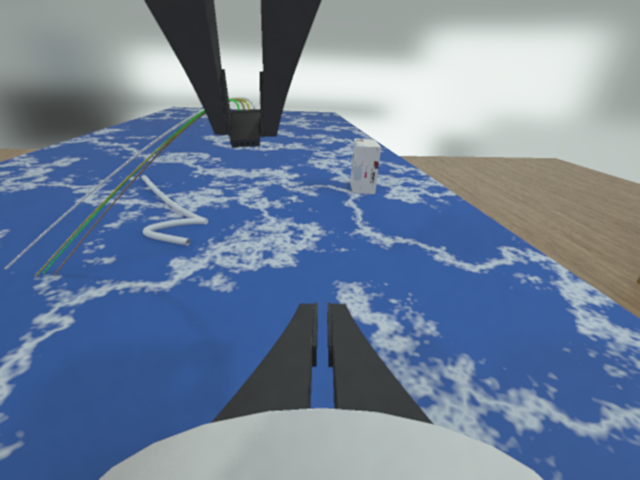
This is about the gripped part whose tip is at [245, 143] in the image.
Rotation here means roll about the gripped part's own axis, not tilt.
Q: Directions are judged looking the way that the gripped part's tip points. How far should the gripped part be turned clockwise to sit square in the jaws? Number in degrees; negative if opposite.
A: -6.9

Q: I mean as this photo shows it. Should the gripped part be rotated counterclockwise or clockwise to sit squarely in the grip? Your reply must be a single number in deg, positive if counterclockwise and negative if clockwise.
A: -6.9
